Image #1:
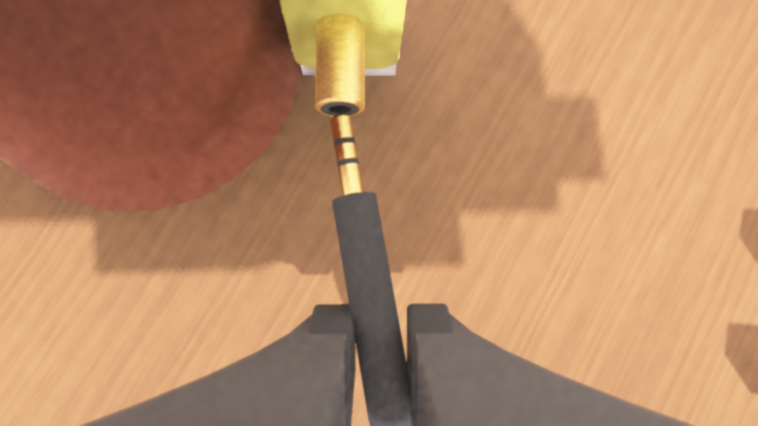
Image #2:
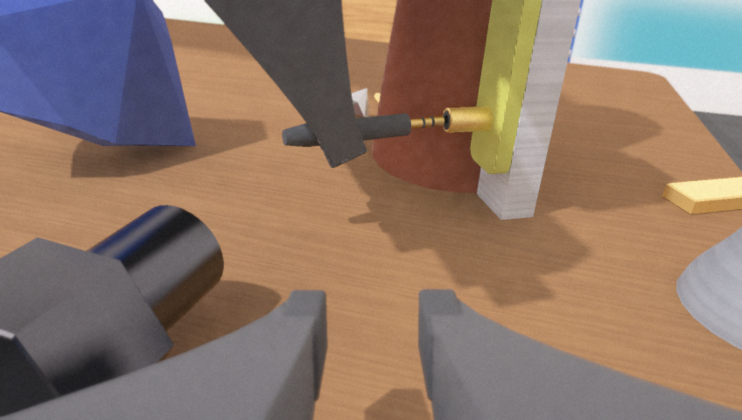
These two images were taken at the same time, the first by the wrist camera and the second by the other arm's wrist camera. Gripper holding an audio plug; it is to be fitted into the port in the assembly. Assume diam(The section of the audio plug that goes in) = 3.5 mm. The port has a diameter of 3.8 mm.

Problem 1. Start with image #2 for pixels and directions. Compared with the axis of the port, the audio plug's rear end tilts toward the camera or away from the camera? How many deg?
Toward, 9 degrees
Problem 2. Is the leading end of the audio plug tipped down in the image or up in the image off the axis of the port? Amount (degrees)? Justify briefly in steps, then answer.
Leading end at (442, 120)
50 mm back along its center line: (300, 135)
If it were straight, that would be at (293, 126)
The difference has a component of 9.4 px down in the image
At about 3.3 px/mm, that's 9.4 / 3.3 = 2.8 mm
Its rear end leans asin(2.8 / 50) = 3° that way, so its leading end points up in the image
So: Up, 3 degrees
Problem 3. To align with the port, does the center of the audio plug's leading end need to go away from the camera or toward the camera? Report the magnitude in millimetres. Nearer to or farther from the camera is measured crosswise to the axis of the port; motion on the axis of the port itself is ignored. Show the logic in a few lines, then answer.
Image #2: leading end at (442, 120), port at (446, 120)
Image #1: leading end at (339, 116), port at (339, 109)
Let g be the gap along the axis, d the offset away from image #2's camera, and s the offset downward in image #2
s ≈ 0.0 mm
In image #2 it looks 1.2 mm out along the axis: 0.92 g + 0.39 d = 1.2
In image #1 it looks 0.0 mm across the axis (right is positive): -0.92 d + 0.39 s = 0.0
Solving: g = 1.3 mm, d = 0.0 mm
So: 0.0 mm
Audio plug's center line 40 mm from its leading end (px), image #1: (382, 361)
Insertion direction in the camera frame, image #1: [-0.01, -0.98, 0.20]
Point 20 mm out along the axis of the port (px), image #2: (389, 122)
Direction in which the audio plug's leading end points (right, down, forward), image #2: [0.91, -0.16, 0.39]
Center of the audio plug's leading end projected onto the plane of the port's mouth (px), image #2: (446, 120)
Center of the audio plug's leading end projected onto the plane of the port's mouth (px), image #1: (339, 109)
